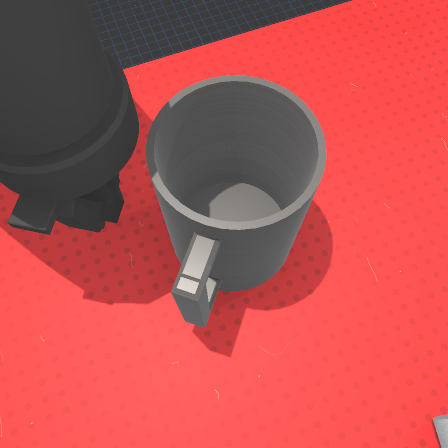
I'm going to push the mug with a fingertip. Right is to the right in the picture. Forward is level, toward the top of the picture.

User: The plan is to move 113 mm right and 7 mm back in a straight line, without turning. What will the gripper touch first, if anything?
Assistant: The mug
